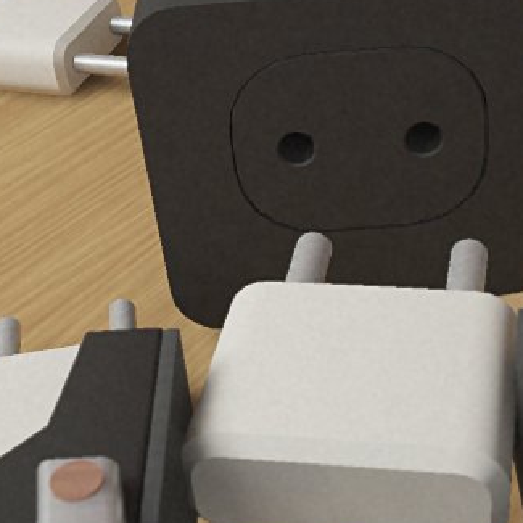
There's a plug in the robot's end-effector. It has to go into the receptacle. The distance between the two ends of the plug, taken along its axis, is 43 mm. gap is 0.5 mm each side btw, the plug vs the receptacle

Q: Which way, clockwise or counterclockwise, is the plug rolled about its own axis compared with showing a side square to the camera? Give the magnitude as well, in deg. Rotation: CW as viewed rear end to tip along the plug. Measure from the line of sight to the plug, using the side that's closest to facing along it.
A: Counterclockwise, 11°
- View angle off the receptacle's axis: 31°
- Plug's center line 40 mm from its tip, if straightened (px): (417, 483)
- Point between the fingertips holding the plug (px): (352, 389)
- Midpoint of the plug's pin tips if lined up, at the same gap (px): (373, 298)
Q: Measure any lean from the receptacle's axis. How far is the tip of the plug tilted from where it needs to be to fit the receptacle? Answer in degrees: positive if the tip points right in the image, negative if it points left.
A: +10°
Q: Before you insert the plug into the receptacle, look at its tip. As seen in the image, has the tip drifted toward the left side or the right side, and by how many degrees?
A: The right side, 10 degrees
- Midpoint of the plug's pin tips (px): (391, 248)
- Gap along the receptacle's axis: 37.9 mm
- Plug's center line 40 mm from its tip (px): (344, 481)
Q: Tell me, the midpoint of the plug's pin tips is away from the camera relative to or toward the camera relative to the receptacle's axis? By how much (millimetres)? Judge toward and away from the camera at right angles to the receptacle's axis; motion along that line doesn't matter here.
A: Toward, 7.5 mm
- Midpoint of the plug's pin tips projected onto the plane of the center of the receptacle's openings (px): (375, 97)
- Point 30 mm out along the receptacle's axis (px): (370, 262)
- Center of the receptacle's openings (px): (360, 144)
